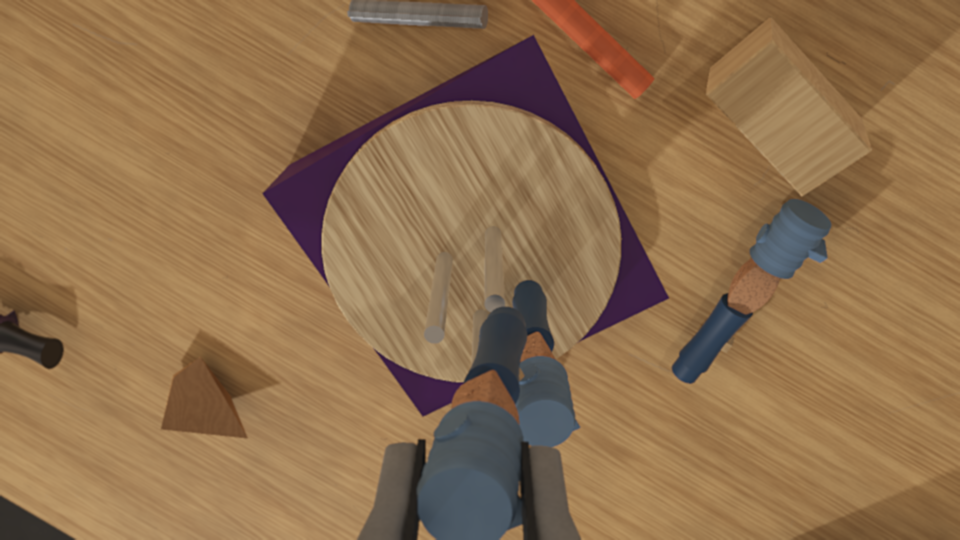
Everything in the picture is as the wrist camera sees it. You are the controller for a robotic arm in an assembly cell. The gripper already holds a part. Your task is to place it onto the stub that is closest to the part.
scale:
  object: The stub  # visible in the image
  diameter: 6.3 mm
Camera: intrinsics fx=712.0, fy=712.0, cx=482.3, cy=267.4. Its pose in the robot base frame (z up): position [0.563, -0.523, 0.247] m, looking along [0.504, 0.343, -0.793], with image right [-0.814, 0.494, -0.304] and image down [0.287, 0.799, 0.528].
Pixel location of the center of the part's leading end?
x=505, y=324
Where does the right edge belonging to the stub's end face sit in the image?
x=505, y=303
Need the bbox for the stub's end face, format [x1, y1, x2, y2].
[484, 294, 505, 313]
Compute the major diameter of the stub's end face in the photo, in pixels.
21 px
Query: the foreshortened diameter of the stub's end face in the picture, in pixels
18 px
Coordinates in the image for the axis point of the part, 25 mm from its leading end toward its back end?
x=497, y=360
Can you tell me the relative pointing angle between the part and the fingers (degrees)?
8.9°
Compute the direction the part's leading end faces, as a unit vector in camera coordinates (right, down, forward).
[0.11, -0.29, 0.95]
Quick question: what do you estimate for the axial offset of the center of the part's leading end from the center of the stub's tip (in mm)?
12.3 mm
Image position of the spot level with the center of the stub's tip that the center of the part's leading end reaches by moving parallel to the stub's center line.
x=504, y=305
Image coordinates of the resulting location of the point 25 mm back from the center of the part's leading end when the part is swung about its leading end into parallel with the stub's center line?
x=508, y=370
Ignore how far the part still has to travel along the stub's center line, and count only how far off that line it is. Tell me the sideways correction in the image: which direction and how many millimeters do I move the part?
Left, 3.0 mm
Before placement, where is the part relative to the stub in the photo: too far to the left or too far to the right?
It's too far to the right.
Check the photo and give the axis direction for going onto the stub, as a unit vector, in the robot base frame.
[0.35, 0.00, -0.94]
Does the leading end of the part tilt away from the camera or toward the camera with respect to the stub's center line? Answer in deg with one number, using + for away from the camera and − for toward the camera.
6.6
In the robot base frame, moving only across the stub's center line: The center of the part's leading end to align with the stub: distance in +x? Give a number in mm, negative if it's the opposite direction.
2.2
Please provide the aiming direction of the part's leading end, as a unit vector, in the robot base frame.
[0.30, 0.15, -0.94]
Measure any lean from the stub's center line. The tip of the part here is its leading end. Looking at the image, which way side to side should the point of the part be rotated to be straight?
Left
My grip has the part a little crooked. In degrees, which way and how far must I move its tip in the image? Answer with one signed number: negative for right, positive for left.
5.9°
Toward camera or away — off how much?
0.6 mm away from the camera.
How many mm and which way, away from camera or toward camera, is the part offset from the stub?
0.6 mm away from the camera.
